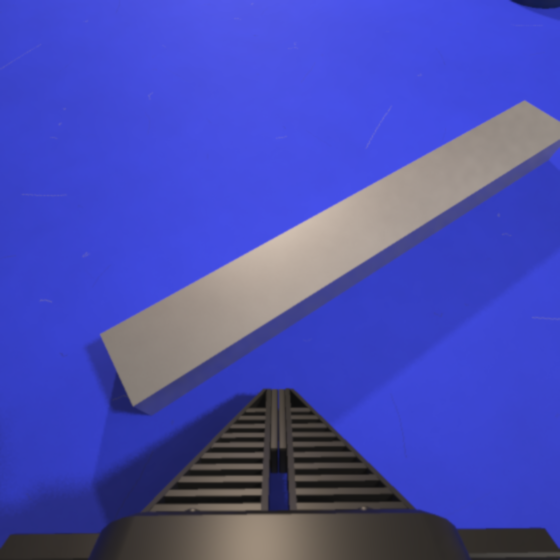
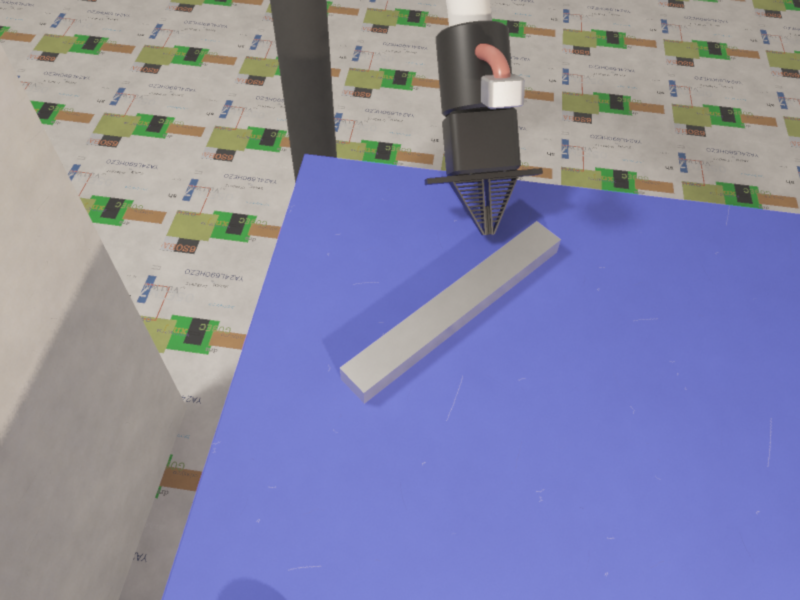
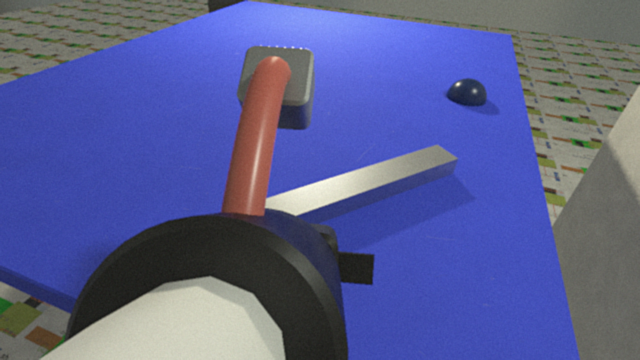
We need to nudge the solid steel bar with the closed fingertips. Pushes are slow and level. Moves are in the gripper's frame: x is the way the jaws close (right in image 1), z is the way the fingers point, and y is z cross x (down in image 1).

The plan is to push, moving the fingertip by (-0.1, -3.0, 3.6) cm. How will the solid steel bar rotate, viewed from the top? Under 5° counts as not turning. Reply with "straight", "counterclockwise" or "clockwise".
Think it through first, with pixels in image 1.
The push goes from (278, 399) to (276, 289).
In image 1, it goes mostly up.
The center of mass is at (373, 227).
The push's line passes left of the center of mass.
Pushing up, left of the center of mass, turns it clockwise.
Answer: clockwise
